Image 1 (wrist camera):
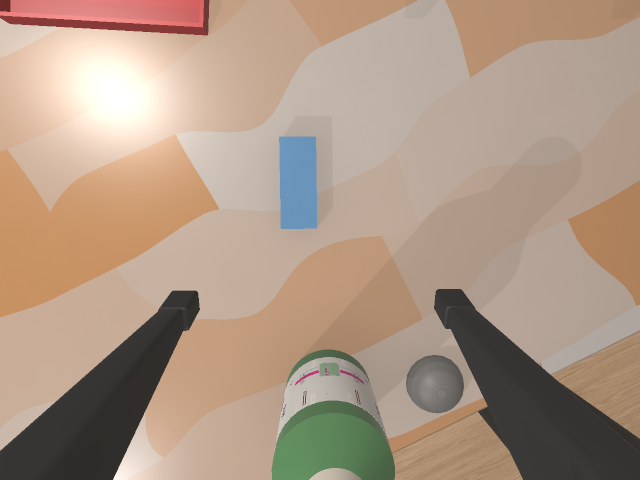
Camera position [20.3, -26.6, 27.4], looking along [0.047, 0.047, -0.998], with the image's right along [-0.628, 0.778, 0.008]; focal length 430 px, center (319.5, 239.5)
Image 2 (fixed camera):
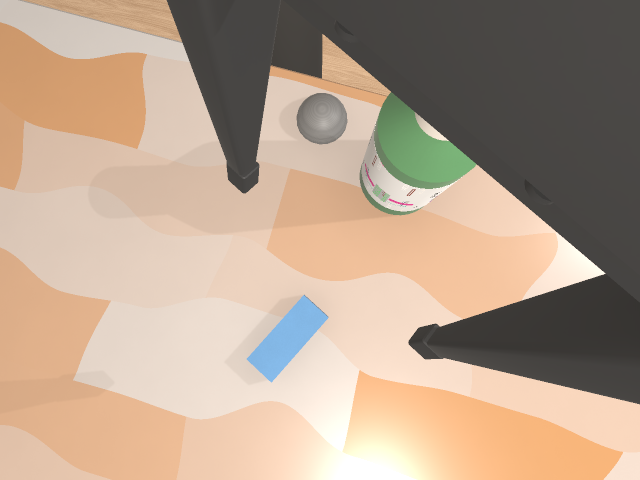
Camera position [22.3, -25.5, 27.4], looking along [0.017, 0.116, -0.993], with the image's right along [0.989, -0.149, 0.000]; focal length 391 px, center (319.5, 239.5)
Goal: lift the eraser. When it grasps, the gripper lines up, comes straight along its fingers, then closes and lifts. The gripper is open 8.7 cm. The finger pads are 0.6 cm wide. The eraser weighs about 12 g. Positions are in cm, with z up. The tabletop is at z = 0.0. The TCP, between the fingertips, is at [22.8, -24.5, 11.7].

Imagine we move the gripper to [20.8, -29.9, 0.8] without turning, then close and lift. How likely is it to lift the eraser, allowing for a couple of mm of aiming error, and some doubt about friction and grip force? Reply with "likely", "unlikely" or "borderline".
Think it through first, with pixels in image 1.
Open fingertips: [199, 184] and [340, 183]
Their height above the table: 0.8 cm
Way in: clear.
The fingers overlap it by 0.5 cm from their tips.
Width at the pads: 2.2 cm
Once gripped, the pads press on it head-on.
Weight: about 12 g
Center of mass: [298, 183]
The pads can hold that.
Answer: likely

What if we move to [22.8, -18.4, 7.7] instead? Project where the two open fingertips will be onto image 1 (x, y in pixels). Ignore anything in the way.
[326, 364] and [511, 362]

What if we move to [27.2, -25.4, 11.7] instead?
[108, 376] and [341, 375]
